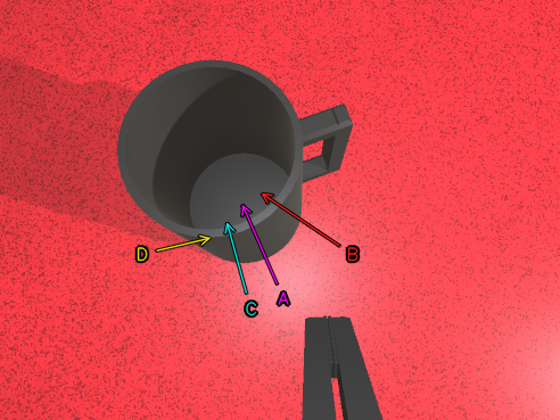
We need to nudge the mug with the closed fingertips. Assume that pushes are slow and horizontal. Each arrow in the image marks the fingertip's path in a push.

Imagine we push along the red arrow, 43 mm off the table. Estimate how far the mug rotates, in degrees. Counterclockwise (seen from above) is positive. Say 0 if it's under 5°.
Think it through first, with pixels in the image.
The push goes from (339, 245) to (262, 194).
In the image, it goes mostly left.
The center of mass is at (243, 184). Projected to the push's height, it's at (241, 180).
The push's line passes through the center of mass.
Pushing left, through the center of mass, slides it with almost no turn.
Answer: 0
